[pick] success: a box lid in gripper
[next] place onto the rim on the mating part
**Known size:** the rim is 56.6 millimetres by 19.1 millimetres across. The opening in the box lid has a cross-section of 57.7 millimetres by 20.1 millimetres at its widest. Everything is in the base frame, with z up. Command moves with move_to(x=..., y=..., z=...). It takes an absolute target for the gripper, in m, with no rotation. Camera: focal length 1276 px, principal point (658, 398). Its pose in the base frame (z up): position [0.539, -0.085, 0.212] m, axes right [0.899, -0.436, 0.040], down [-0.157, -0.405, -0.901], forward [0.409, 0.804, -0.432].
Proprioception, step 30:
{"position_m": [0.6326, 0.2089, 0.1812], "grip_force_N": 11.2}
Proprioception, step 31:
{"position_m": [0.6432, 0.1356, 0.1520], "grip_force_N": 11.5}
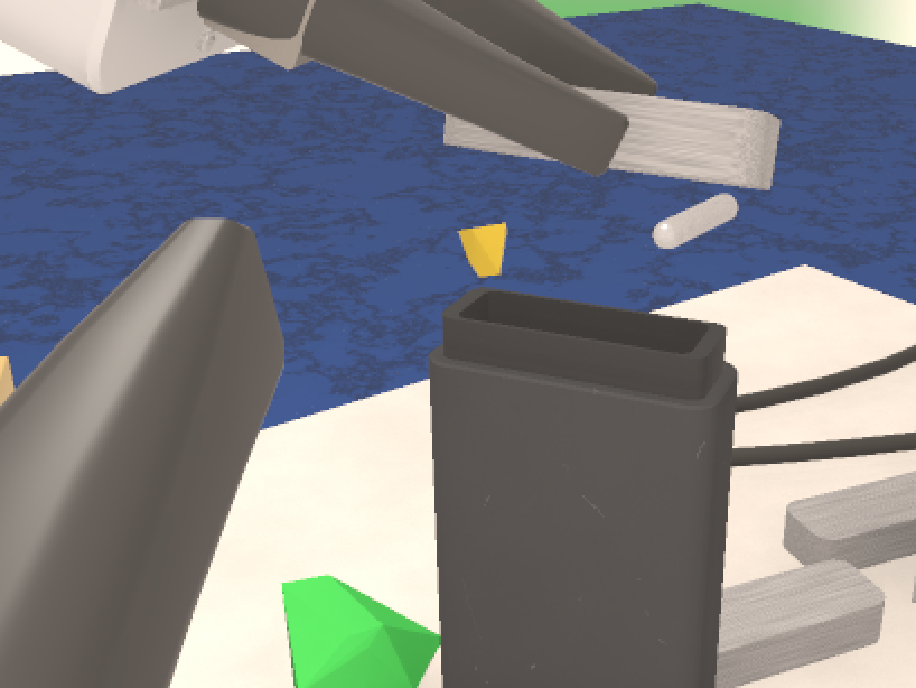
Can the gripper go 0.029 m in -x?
move_to(x=0.6142, y=0.1356, z=0.1520)
